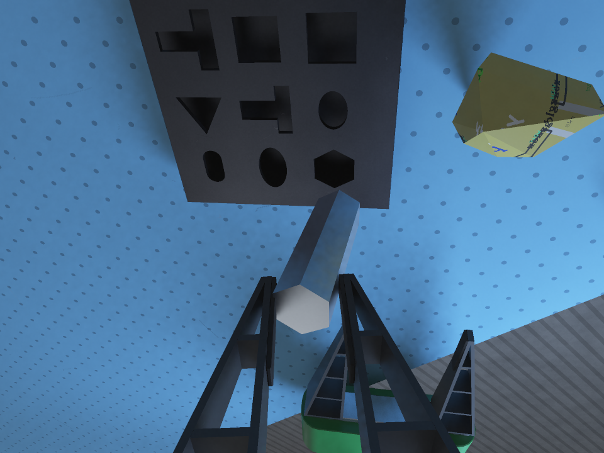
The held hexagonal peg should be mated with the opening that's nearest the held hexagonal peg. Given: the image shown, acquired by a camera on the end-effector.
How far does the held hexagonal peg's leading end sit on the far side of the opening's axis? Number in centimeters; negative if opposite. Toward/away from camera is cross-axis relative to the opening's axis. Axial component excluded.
-0.9
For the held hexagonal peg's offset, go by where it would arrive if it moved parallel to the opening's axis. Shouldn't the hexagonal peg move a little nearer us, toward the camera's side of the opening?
No
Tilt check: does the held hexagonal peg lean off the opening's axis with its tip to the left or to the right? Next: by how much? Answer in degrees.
Right, 7.5°
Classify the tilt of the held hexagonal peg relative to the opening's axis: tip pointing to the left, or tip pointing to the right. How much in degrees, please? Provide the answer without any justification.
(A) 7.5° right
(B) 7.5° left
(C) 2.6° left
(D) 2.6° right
A
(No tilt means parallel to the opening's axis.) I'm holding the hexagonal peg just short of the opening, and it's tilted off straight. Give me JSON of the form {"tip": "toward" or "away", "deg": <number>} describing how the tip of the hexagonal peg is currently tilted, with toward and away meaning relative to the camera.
{"tip": "away", "deg": 8.4}
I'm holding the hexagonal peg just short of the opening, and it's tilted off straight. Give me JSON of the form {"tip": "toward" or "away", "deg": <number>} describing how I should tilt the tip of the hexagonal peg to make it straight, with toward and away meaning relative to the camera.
{"tip": "toward", "deg": 8.4}
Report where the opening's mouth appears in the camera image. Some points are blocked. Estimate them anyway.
(334, 169)
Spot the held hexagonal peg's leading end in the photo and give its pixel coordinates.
(338, 211)
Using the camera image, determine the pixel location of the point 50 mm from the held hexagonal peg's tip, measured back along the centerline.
(311, 281)
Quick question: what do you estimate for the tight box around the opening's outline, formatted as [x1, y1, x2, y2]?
[313, 150, 354, 187]
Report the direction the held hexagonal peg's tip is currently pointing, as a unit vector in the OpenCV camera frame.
[0.25, -0.51, 0.82]
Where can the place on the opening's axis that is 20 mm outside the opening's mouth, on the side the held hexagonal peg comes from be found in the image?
(330, 192)
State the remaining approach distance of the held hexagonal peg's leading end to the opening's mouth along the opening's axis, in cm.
4.5 cm
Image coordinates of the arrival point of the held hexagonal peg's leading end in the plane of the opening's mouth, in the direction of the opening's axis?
(345, 156)
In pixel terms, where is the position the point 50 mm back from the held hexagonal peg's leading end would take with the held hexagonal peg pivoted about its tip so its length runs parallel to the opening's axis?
(328, 299)
